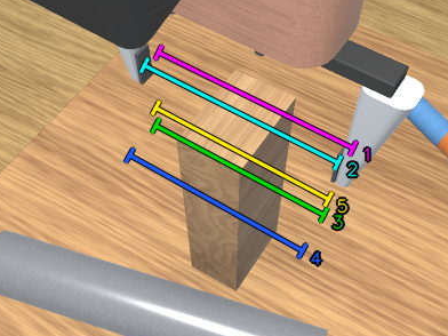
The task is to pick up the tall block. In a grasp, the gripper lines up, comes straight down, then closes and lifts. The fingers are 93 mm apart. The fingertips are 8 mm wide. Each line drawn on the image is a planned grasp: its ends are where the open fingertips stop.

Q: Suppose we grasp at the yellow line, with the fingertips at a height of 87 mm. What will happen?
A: It's held firmly, and lifts cleanly.
